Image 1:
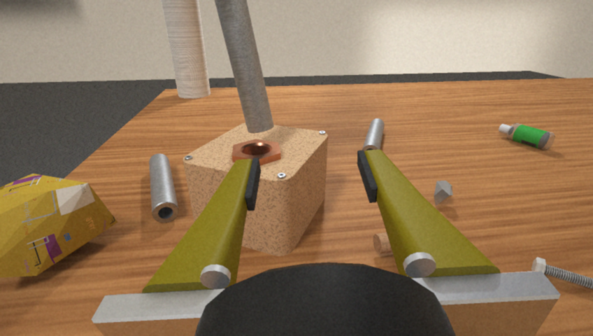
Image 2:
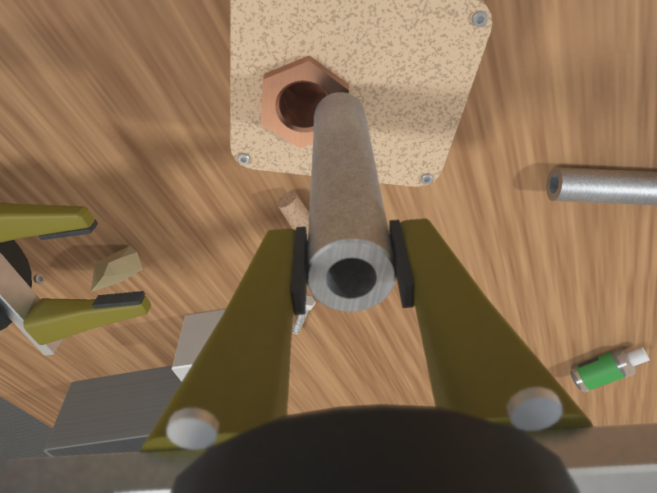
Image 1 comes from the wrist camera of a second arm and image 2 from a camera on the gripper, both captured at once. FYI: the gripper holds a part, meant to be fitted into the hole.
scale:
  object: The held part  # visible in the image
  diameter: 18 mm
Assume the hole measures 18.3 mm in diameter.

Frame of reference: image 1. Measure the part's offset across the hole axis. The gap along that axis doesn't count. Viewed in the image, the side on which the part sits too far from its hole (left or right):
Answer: Right

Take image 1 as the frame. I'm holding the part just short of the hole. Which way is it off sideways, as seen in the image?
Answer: Right.

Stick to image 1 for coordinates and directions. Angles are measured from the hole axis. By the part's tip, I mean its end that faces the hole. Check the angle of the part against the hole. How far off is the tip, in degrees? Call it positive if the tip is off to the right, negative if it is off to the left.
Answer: +10°

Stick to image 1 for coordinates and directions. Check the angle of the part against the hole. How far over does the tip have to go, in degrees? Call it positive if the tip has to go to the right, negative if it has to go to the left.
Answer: -10°

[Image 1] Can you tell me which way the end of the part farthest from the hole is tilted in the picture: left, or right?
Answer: Left

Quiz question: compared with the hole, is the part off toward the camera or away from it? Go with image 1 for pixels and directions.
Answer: Away from it

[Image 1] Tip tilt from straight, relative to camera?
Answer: 4° toward the camera.

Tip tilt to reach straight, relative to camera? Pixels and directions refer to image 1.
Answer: 4° away from the camera.

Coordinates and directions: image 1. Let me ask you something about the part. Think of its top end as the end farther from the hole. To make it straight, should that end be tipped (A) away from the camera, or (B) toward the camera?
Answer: B
